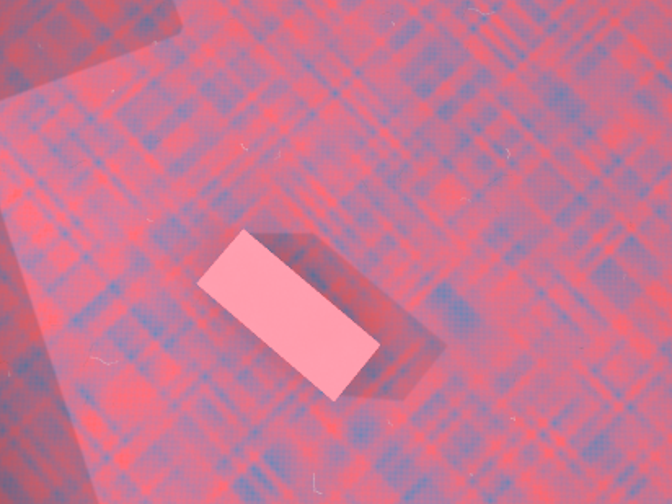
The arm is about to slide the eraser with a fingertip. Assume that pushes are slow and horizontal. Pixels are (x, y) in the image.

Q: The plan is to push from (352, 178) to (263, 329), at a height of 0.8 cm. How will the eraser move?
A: It slides, and turns counterclockwise by about 40° (seen from above).
